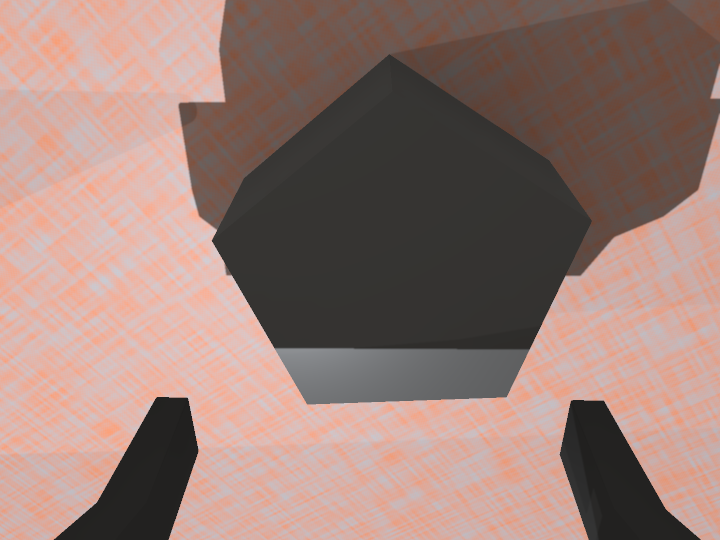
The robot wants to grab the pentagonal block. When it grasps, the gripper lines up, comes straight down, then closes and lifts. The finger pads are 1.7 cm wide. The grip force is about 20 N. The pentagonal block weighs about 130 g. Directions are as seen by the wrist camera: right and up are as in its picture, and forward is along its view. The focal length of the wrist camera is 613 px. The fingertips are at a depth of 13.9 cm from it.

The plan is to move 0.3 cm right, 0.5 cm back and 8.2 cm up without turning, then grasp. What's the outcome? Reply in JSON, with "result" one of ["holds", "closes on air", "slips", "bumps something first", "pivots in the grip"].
{"result": "slips"}

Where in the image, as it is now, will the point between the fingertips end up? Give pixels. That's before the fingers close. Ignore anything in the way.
(393, 56)

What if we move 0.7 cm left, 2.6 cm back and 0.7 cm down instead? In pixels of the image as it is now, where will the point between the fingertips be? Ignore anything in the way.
(342, 500)

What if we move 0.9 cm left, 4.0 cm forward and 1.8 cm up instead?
(343, 331)

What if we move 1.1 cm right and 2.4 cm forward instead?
(415, 404)
